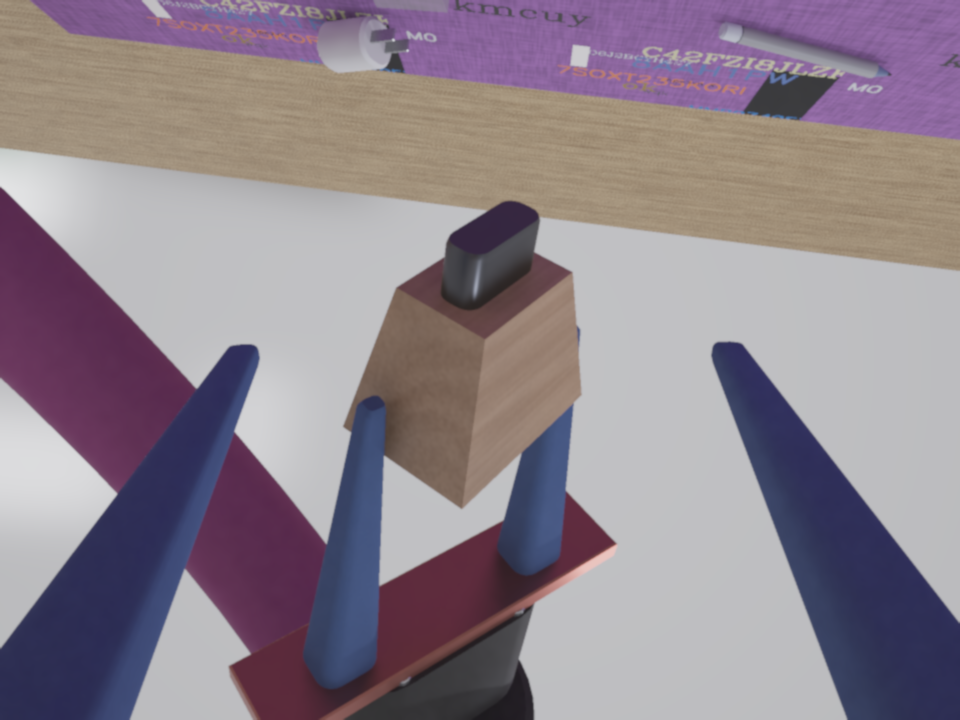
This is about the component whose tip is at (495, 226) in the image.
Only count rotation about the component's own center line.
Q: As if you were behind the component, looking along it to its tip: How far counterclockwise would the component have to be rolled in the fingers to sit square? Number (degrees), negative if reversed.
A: 16
